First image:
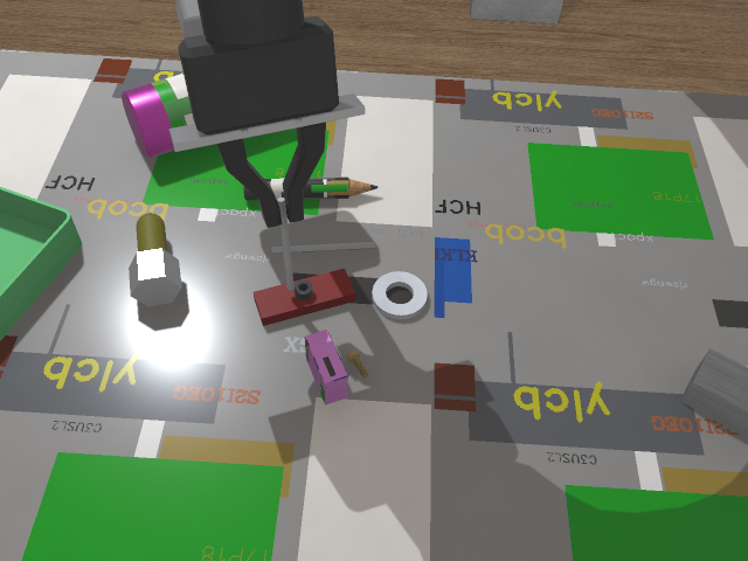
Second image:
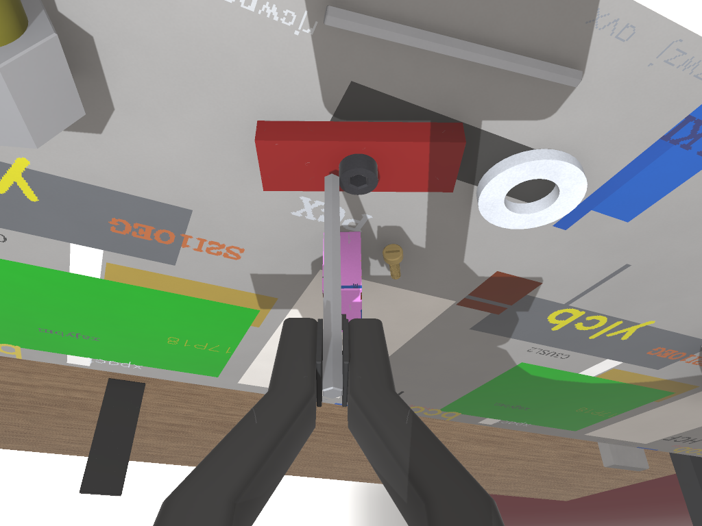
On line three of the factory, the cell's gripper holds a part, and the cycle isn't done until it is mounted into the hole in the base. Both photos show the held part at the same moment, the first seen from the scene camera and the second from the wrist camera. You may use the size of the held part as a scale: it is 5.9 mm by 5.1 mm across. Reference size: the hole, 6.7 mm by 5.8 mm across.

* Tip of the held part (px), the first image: (290, 288)
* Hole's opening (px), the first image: (303, 287)
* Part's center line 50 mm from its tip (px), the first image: (285, 237)
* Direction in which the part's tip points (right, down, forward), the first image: [0.00, 0.72, 0.70]
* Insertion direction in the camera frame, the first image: [-0.03, 0.62, 0.79]
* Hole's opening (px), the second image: (358, 182)
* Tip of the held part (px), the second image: (331, 179)
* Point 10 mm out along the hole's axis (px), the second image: (358, 203)
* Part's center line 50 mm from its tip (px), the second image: (332, 288)
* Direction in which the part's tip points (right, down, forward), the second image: [-0.03, -0.74, 0.67]
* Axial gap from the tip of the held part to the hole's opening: 0.001 m
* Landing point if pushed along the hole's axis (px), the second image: (331, 178)
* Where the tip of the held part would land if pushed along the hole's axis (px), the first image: (290, 288)

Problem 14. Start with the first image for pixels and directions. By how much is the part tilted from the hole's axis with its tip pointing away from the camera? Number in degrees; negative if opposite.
-8

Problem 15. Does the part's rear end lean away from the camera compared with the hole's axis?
Yes

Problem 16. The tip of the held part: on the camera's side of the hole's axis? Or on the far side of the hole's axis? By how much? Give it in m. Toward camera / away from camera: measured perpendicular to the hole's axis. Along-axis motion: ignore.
0.000 m

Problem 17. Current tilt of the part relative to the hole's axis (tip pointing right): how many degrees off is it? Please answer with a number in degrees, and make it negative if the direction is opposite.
1

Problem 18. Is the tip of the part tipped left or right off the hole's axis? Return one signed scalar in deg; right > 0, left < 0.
1

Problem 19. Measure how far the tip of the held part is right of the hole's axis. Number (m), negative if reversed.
-0.010
